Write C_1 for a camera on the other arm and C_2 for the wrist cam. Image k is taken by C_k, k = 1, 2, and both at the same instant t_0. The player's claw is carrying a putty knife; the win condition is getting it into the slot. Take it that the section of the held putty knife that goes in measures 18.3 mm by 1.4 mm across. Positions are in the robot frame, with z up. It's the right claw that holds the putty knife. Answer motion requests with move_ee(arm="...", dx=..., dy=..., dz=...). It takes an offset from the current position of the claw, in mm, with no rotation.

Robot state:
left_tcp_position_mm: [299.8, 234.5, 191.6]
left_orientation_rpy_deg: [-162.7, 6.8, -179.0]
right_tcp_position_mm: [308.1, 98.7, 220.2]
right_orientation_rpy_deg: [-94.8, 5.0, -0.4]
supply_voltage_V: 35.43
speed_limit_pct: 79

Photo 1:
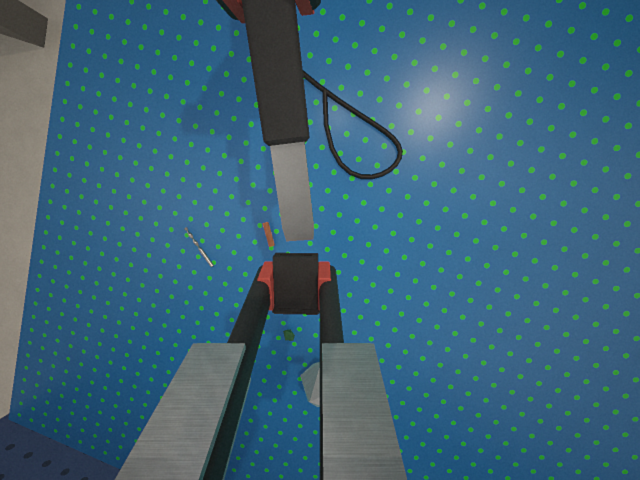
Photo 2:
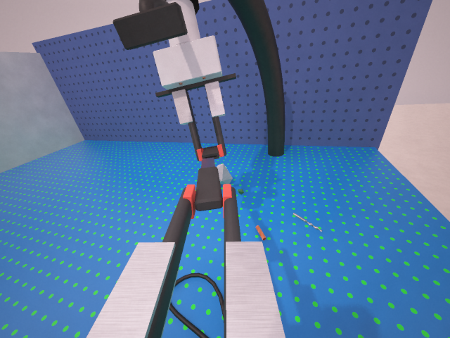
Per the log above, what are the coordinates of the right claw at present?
[308.1, 98.7, 220.2]
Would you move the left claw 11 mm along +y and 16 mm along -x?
move_ee(arm="left", dx=-16.0, dy=11.0, dz=0.0)
